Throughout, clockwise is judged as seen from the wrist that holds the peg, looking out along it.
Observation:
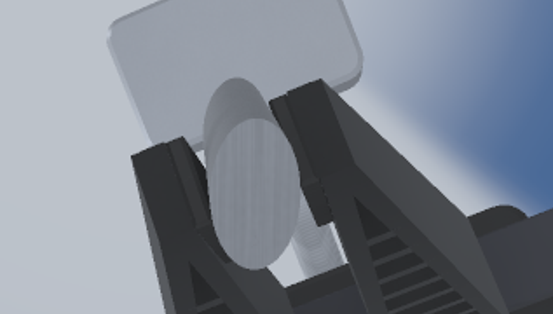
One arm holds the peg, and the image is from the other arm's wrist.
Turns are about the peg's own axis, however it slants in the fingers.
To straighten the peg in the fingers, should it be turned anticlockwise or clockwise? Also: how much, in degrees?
Clockwise, 22°
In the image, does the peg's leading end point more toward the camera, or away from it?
Toward
